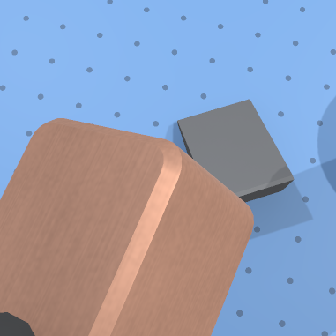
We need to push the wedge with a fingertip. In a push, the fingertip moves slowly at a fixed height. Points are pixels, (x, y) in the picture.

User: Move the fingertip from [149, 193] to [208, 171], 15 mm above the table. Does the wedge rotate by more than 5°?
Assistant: No.
